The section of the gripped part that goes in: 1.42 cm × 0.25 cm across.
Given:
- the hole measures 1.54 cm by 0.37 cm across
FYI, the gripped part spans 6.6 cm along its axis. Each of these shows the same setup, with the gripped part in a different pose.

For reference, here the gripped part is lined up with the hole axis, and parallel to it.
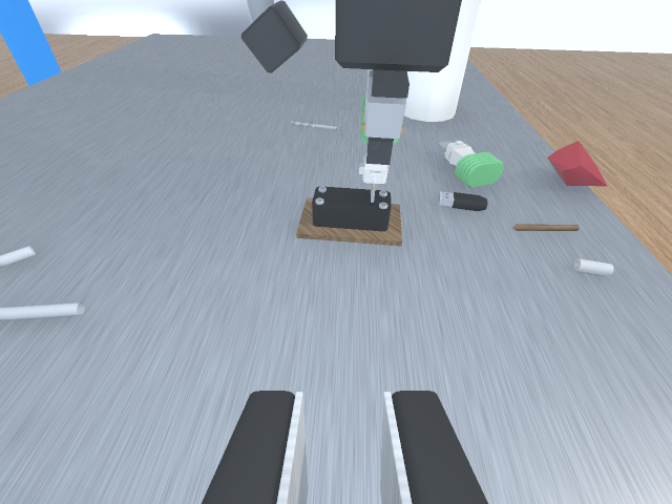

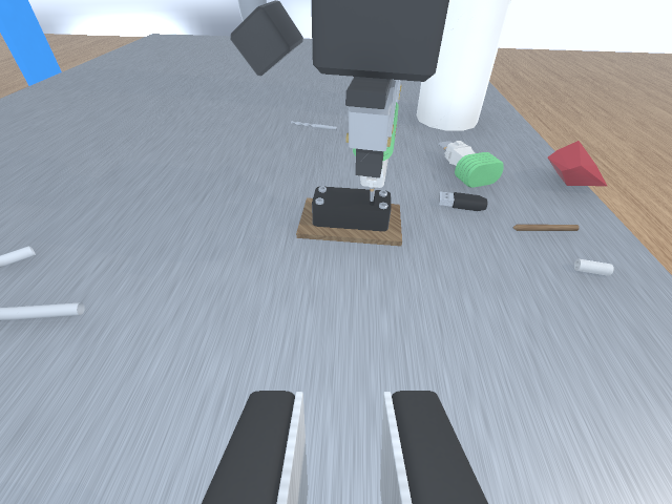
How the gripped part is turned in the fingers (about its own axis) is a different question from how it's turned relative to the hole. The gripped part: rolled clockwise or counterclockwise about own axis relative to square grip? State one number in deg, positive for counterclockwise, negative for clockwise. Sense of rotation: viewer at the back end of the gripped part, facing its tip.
0
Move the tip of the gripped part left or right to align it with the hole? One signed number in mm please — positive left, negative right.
0.1
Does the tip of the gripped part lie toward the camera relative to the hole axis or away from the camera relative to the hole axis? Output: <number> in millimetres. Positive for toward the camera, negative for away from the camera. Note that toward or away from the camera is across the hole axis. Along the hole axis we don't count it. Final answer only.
-0.2
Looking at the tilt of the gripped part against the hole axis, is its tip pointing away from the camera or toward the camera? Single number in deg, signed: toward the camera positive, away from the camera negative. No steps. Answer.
-16
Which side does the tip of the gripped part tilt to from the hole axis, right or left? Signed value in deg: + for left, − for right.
-2
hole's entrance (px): (372, 199)
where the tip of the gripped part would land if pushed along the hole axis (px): (372, 199)
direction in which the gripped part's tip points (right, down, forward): [0.06, 0.54, 0.84]
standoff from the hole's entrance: 4.3 mm

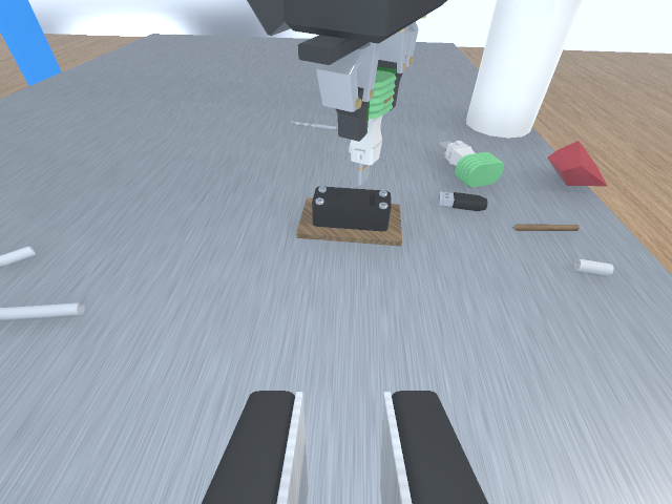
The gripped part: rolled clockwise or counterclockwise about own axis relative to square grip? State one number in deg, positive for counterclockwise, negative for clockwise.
0
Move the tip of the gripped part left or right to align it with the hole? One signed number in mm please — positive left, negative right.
-7.3
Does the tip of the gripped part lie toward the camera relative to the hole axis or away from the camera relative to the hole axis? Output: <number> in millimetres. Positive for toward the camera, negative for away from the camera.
-0.1
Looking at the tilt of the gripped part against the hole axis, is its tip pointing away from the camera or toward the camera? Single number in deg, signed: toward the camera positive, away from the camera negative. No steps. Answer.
3
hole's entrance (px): (372, 199)
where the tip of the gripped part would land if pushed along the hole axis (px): (361, 198)
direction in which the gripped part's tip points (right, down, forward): [-0.02, 0.79, 0.61]
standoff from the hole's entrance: 14.3 mm

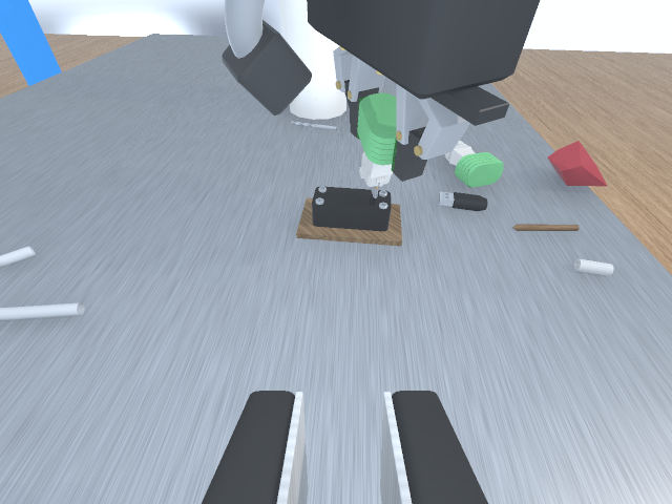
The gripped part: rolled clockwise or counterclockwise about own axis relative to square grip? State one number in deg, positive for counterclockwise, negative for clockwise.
-14
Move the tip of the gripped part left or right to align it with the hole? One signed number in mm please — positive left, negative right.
0.0
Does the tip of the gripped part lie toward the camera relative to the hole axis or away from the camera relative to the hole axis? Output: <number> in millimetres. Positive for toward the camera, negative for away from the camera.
0.1
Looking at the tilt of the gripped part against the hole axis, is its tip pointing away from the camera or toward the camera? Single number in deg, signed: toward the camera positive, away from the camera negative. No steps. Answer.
-21
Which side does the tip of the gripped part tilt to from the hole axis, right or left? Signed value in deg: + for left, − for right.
2
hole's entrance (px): (372, 199)
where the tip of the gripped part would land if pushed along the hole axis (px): (372, 199)
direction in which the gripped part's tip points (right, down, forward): [0.00, 0.47, 0.88]
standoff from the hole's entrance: 7.4 mm

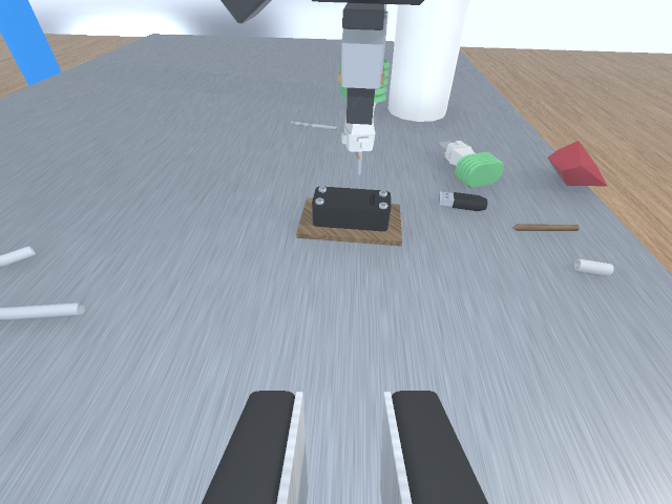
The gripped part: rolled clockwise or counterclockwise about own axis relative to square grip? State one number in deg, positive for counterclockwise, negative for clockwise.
16
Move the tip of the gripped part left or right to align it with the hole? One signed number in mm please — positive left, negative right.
-11.9
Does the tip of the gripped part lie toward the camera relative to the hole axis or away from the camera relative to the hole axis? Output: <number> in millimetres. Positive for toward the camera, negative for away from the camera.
4.1
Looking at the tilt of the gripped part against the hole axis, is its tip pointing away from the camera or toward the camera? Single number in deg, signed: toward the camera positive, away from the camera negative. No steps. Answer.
2
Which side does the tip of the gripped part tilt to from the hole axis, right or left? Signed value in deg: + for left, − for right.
0
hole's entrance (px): (372, 199)
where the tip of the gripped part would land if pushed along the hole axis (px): (354, 201)
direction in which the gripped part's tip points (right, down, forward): [-0.02, 0.78, 0.63]
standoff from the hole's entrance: 24.8 mm

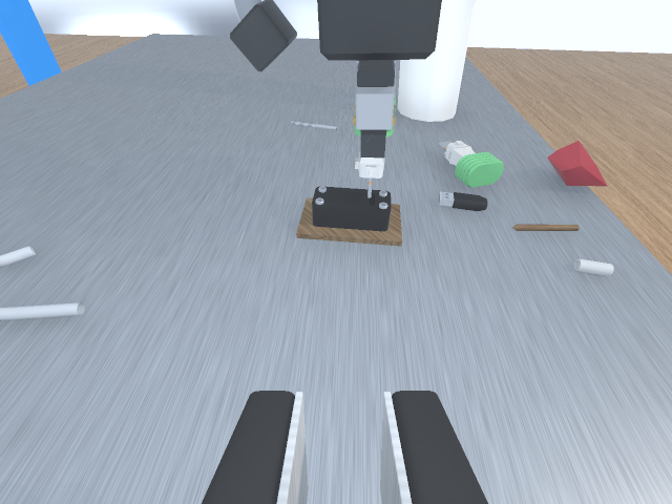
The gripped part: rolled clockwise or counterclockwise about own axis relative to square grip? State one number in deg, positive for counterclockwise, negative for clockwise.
0
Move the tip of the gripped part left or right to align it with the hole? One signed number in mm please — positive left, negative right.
-2.3
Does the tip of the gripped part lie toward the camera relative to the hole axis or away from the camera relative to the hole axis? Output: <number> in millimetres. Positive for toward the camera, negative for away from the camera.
-0.2
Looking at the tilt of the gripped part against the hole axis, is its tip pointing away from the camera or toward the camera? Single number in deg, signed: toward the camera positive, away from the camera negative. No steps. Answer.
0
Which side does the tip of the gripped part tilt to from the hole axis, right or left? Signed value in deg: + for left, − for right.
-1
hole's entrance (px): (372, 199)
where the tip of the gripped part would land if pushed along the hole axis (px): (368, 199)
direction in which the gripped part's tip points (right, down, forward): [0.01, 0.76, 0.65]
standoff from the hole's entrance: 5.4 mm

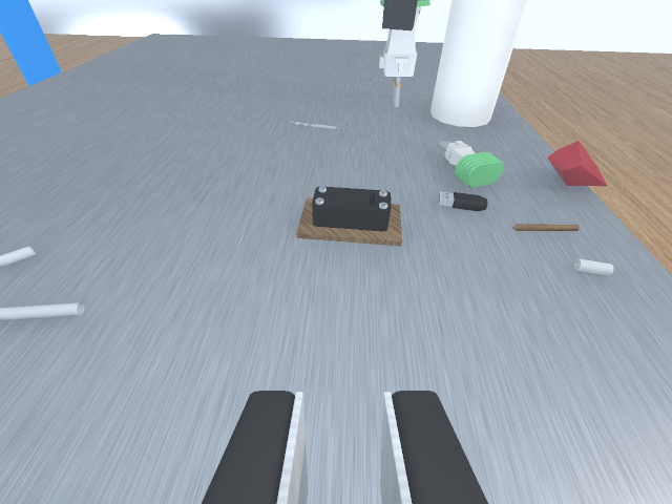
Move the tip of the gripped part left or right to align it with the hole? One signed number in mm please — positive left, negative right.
7.9
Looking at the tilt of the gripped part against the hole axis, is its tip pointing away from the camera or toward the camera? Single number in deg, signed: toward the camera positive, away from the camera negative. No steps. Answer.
1
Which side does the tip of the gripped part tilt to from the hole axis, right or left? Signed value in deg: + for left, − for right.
-3
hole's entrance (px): (372, 199)
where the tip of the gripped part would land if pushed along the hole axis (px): (383, 200)
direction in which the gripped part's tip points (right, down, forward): [0.02, 0.77, 0.63]
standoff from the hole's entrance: 67.4 mm

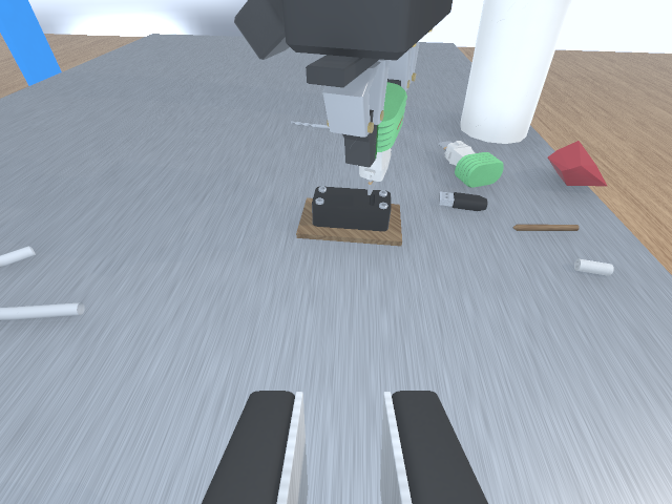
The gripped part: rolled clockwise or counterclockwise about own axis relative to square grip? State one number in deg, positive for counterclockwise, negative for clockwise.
2
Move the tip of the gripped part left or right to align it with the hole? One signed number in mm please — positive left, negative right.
-0.9
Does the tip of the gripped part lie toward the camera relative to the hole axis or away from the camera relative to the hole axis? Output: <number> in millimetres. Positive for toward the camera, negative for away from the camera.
5.2
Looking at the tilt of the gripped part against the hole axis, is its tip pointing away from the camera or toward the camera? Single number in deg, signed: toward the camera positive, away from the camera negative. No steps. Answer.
-16
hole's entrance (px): (372, 199)
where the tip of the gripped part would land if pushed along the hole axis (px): (370, 203)
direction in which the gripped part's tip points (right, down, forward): [0.01, 0.55, 0.84]
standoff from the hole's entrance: 12.4 mm
